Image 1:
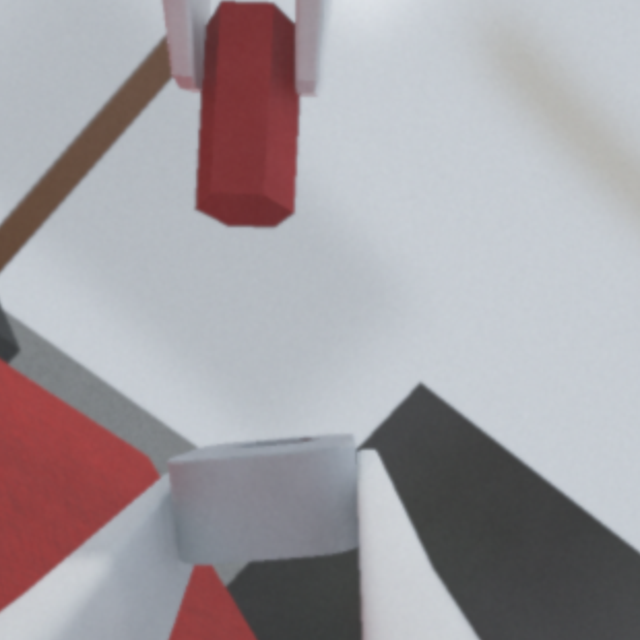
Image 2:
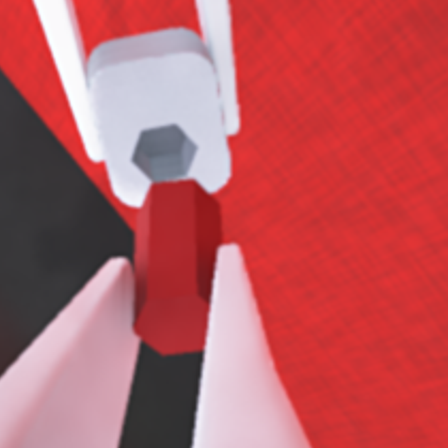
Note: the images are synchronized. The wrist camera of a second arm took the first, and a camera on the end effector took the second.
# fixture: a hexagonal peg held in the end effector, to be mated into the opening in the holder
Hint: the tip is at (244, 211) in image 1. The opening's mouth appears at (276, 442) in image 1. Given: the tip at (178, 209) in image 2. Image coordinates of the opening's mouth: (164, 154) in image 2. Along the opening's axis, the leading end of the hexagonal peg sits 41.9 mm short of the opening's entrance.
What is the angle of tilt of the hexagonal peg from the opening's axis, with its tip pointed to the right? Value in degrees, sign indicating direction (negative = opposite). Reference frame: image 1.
-9
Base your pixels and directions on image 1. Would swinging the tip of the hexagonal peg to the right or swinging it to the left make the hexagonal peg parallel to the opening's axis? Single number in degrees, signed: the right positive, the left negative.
9
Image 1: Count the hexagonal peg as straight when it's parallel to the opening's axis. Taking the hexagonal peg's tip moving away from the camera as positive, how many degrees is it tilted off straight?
-8°
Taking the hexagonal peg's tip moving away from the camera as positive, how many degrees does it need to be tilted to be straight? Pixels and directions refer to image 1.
8°
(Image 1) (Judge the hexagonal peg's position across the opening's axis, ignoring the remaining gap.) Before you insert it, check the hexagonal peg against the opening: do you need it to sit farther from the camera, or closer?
Farther
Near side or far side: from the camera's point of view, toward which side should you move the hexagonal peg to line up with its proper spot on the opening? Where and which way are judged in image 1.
Far side
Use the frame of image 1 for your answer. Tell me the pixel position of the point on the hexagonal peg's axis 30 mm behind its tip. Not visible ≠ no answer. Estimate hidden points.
(253, 44)
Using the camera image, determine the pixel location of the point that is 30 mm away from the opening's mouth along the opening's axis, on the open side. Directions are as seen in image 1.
(261, 286)
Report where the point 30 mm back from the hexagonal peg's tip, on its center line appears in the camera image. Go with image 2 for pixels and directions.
(179, 315)
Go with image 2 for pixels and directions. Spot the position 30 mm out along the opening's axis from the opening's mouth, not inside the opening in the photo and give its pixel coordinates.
(176, 213)
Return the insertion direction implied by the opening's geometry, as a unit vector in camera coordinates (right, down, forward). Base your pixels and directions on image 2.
[-0.18, -0.59, 0.78]
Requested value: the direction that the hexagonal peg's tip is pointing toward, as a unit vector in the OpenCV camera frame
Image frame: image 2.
[-0.06, -0.72, 0.69]
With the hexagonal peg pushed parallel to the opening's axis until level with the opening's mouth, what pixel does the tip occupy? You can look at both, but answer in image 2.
(160, 124)
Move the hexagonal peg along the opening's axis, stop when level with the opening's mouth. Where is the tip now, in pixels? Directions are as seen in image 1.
(268, 446)
